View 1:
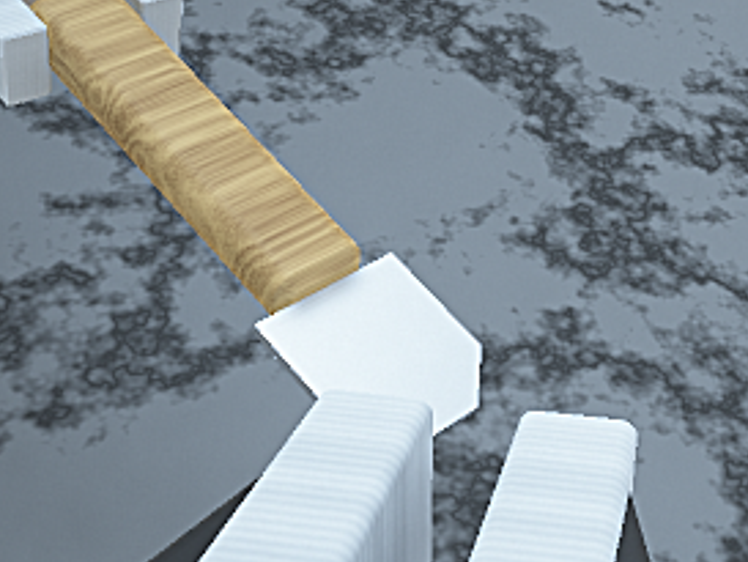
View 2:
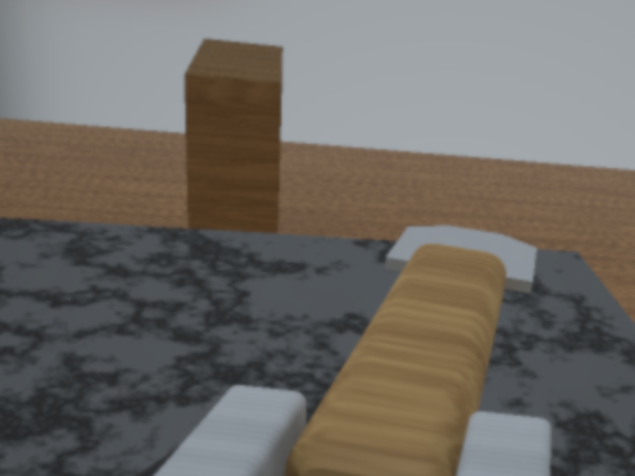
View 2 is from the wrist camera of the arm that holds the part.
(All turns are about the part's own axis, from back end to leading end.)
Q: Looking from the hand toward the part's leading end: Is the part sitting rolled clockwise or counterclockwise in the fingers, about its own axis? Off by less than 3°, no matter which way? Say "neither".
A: clockwise
